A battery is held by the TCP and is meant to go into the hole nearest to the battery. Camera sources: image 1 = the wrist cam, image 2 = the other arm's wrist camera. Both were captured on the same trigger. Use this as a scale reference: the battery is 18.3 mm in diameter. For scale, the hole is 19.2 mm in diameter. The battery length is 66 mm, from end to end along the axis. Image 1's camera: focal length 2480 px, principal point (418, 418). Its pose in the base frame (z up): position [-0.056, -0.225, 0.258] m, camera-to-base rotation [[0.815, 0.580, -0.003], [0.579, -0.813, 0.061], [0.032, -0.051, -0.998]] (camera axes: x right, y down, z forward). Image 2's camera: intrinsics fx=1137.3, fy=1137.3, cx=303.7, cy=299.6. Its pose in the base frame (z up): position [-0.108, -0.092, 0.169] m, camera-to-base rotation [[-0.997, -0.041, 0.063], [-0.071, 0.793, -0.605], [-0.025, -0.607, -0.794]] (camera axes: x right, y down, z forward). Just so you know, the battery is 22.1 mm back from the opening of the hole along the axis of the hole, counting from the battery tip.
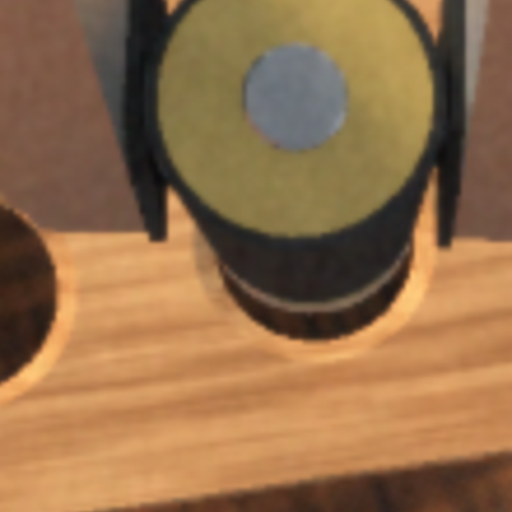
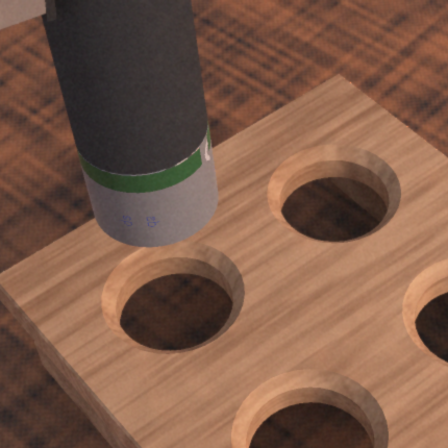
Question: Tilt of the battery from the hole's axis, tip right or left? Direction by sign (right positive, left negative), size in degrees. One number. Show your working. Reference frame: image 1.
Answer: Tip at (311, 207)
50 mm back along its center line: (300, 131)
If it were straight, that would be at (302, 103)
The difference has a component of 2.5 px left
At about 15.19 px/mm, that's 2.5 / 15.19 = 0.2 mm
Its upper end leans asin(0.2 / 50) = 0° that way
Final answer: 0
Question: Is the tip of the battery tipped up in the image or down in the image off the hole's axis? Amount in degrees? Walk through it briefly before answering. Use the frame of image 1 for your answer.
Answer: Tip at (311, 207)
50 mm back along its center line: (300, 131)
If it were straight, that would be at (302, 103)
The difference has a component of 28.0 px down in the image
At about 15.06 px/mm, that's 28.0 / 15.06 = 1.9 mm
Its upper end leans asin(1.9 / 50) = 2° that way, so its tip points up in the image
Final answer: up, 2 deg
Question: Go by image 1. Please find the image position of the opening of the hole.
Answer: (314, 239)
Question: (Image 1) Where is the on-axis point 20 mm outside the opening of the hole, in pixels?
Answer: (312, 211)
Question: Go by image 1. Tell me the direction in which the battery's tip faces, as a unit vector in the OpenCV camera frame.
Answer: [-0.03, 0.01, 1.00]
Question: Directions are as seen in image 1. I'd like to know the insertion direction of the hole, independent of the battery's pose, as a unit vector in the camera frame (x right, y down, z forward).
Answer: [-0.03, 0.05, 1.00]
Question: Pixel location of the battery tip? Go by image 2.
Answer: (156, 202)
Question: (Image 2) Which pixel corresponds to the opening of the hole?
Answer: (173, 295)
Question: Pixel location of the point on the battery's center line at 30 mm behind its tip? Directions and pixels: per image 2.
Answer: (122, 36)
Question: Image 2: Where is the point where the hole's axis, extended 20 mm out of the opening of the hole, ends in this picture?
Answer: (157, 212)
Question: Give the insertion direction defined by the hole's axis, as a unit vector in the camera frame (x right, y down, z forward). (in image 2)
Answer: [0.02, 0.61, 0.79]
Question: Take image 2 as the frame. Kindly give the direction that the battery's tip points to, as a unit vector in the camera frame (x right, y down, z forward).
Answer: [0.04, 0.63, 0.77]
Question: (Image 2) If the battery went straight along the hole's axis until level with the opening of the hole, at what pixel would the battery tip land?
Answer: (173, 294)
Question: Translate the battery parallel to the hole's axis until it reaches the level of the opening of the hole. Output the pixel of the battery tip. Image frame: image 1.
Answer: (313, 238)
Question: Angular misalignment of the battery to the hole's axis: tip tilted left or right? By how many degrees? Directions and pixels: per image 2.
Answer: right, 1 deg
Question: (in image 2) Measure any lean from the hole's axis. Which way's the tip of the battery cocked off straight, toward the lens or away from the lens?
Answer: Toward
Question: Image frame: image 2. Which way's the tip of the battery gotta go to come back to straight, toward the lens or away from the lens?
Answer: Away
